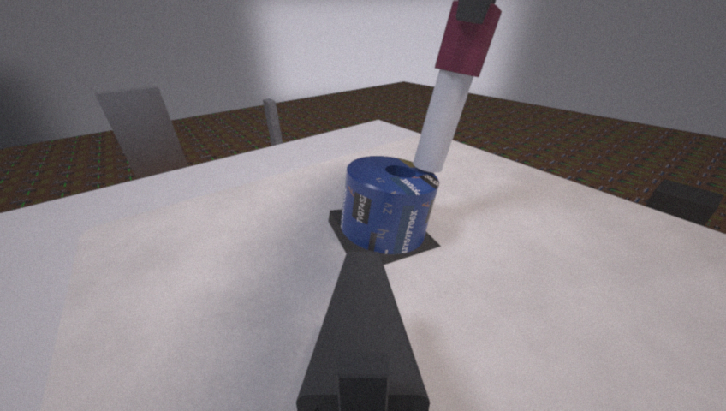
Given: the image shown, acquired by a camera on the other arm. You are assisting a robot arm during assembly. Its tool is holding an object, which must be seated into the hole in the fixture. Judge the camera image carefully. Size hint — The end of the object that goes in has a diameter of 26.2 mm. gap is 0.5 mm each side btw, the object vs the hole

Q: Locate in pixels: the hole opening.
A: [400, 171]
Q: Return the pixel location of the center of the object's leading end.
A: [427, 166]
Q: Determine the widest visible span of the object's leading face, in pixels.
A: 30 px
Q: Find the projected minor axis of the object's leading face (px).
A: 9 px
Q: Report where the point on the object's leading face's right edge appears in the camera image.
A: [441, 170]
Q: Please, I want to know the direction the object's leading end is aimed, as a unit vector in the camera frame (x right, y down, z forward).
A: [-0.19, 0.86, 0.47]
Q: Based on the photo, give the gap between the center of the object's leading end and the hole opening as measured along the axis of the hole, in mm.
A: 4.0 mm
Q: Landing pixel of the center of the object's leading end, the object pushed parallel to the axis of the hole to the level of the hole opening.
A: [426, 170]
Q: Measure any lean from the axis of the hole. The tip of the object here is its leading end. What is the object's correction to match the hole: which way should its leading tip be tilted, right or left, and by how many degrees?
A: Right, 3.2 degrees
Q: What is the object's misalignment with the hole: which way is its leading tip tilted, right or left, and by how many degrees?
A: Left, 3.2 degrees
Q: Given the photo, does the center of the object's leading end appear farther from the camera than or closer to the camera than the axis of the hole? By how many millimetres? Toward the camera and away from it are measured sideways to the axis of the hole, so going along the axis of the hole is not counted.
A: Can't tell exactly from this view: somewhere between 7.0 mm farther and 18.0 mm farther. A closer look or another angle would help.
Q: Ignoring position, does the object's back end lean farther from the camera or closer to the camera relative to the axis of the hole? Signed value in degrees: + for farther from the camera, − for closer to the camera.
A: 1.4
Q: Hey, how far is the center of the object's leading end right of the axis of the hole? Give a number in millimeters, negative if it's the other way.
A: 21.8
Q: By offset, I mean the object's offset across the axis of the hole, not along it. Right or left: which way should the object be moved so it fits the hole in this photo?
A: left
